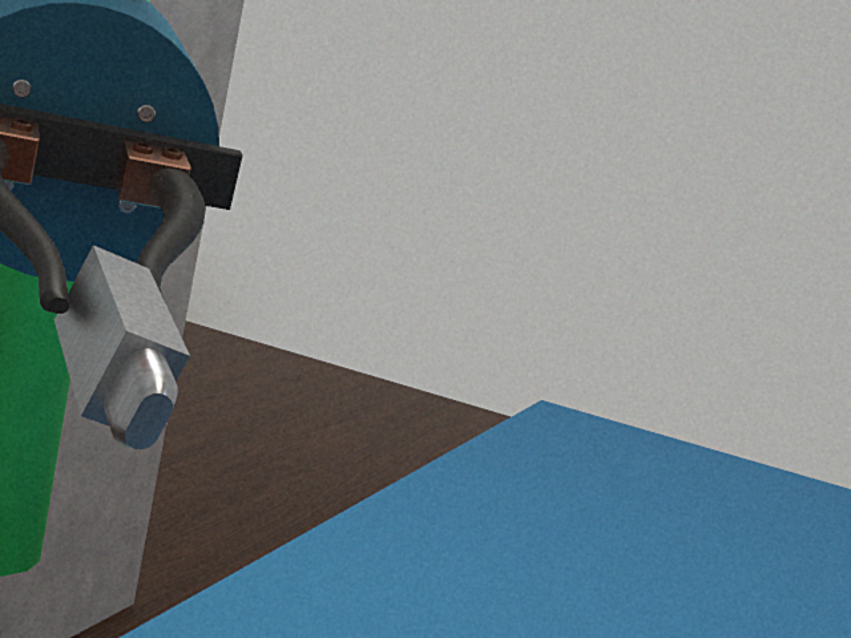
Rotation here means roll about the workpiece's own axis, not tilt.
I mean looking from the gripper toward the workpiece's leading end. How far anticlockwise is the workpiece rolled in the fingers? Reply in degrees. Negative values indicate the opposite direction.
+16
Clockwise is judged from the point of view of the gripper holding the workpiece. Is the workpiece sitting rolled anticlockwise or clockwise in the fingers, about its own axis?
anticlockwise
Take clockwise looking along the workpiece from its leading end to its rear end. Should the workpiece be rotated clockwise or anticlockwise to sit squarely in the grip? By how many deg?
16 degrees anticlockwise
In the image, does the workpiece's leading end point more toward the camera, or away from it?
toward
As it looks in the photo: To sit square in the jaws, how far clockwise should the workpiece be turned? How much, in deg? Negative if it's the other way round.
-16
